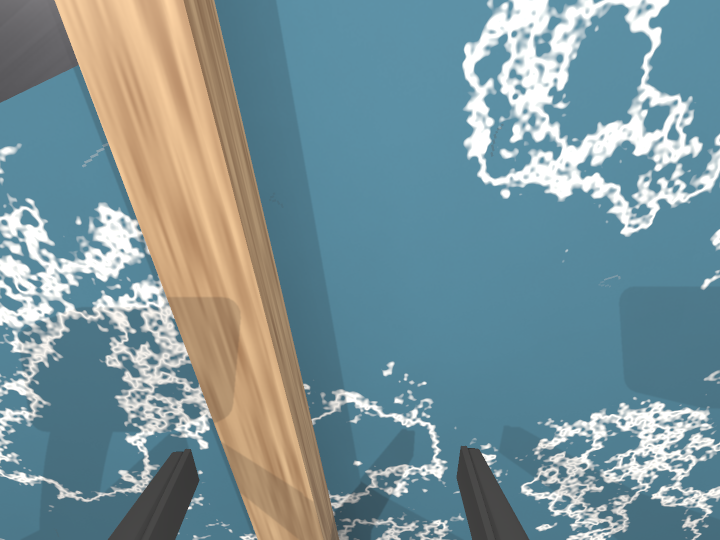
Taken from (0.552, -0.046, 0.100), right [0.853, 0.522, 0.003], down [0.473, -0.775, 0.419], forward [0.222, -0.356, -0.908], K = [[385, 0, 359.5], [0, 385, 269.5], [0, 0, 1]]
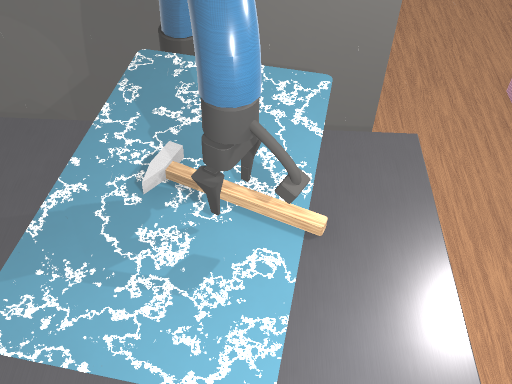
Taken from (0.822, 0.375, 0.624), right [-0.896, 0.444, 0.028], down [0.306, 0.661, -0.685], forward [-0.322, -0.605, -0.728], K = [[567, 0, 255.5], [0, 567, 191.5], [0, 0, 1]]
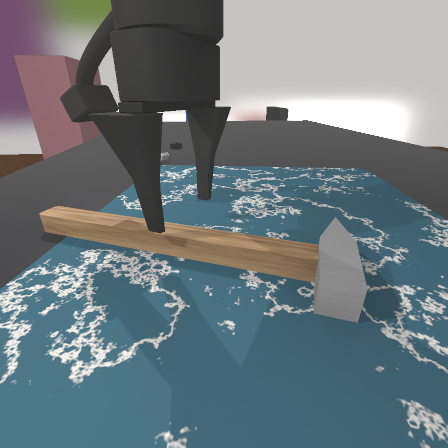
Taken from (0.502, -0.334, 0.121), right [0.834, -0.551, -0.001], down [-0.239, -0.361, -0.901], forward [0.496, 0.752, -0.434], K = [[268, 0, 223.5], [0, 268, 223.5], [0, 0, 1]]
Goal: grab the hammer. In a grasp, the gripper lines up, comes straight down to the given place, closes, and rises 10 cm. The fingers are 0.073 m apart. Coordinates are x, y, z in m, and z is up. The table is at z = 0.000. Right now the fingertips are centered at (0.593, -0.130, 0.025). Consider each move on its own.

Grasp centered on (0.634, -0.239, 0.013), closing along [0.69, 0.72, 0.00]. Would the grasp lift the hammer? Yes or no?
Yes

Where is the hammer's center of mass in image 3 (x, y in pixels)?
(305, 260)

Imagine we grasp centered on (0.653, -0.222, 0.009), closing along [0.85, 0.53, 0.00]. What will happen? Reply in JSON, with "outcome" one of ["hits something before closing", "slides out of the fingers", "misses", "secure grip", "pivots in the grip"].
{"outcome": "secure grip"}

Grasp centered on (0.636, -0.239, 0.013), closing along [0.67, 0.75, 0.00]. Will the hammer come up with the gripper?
Yes

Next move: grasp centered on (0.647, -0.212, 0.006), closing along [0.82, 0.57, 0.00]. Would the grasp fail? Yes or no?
No

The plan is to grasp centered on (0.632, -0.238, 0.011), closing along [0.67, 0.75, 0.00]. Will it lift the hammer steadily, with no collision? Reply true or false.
true

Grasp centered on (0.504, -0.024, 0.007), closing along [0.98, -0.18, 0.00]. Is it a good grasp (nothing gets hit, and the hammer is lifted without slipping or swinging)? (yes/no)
no

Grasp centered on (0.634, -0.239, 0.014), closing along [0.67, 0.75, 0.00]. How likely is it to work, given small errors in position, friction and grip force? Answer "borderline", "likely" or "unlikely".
likely
